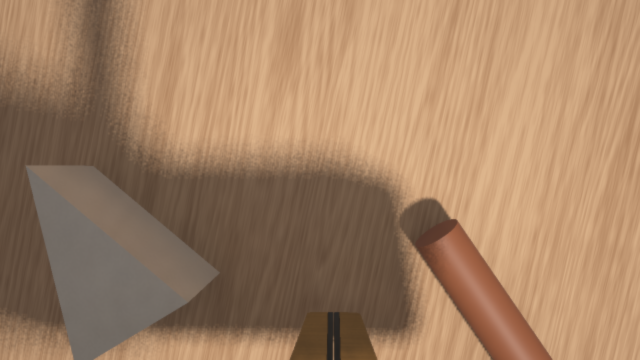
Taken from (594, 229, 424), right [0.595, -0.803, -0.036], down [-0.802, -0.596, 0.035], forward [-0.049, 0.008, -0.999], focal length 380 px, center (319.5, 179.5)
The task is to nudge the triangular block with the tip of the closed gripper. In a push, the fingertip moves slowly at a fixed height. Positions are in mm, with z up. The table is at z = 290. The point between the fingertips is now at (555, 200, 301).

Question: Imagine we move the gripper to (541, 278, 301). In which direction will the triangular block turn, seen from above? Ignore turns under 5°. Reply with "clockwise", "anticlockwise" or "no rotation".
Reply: anticlockwise

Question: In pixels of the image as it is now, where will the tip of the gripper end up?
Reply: (119, 208)

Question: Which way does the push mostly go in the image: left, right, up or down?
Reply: left

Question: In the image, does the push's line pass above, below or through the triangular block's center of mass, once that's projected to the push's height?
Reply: Above it
